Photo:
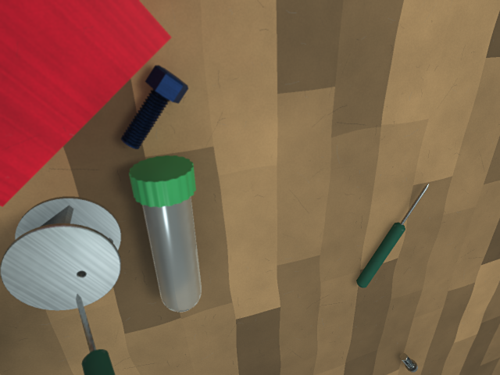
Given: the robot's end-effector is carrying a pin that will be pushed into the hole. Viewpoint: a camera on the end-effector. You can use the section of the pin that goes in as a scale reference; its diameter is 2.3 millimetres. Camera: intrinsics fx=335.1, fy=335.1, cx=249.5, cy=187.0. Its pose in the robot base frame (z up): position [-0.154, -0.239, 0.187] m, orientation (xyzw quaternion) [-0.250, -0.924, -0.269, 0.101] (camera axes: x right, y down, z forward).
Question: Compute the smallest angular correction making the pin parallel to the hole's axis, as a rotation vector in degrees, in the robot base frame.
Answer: [7, 13, 0]
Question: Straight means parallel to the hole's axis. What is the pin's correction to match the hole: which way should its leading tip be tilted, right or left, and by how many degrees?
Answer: Right, 14 degrees
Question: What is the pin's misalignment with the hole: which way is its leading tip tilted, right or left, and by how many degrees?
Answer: Left, 14 degrees
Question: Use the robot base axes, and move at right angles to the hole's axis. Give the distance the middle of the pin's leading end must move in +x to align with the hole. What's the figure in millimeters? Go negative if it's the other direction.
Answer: -2.1
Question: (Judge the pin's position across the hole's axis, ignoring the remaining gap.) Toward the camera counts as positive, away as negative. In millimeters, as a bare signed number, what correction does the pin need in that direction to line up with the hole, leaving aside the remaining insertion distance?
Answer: 2.4
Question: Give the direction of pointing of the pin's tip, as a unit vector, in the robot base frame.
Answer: [0.23, -0.11, -0.97]
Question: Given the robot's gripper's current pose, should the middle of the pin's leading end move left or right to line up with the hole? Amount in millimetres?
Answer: 0.6 mm right
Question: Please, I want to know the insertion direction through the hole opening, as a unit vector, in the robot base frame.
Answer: [0.00, 0.00, -1.00]
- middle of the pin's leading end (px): (77, 294)
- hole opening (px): (81, 274)
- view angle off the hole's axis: 40 deg
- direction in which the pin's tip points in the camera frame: [-0.55, -0.40, 0.73]
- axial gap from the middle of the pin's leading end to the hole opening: 10.9 mm
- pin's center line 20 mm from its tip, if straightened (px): (71, 328)
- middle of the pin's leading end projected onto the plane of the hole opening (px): (79, 278)
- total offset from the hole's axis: 2.5 mm
